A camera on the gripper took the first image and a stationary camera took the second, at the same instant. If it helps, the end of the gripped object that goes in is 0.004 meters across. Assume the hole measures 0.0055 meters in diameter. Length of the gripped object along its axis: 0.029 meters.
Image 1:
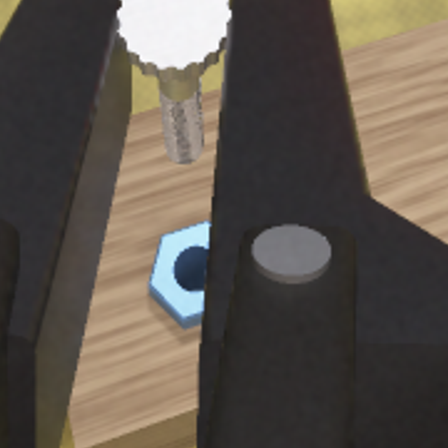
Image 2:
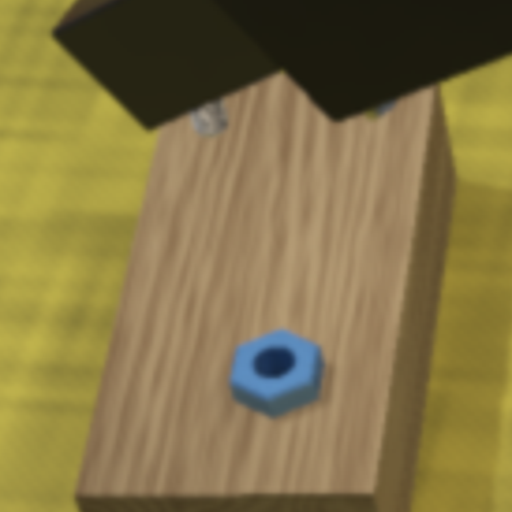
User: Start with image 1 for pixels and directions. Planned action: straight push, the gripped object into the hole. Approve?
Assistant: Yes. It's lined up and straight, so push it straight in.
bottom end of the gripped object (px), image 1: (184, 145)
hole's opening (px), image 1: (195, 268)
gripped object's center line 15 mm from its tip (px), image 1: (179, 84)
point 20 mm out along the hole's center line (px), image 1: (191, 213)
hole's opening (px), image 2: (274, 362)
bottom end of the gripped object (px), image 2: (212, 125)
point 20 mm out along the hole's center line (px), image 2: (244, 250)
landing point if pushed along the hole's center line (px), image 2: (275, 363)
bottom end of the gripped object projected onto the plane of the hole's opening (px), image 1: (194, 270)
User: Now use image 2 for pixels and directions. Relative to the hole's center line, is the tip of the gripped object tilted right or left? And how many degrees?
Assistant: Unclear from this view: somewhere between 6° left and 23° right. A closer look or another angle would help.
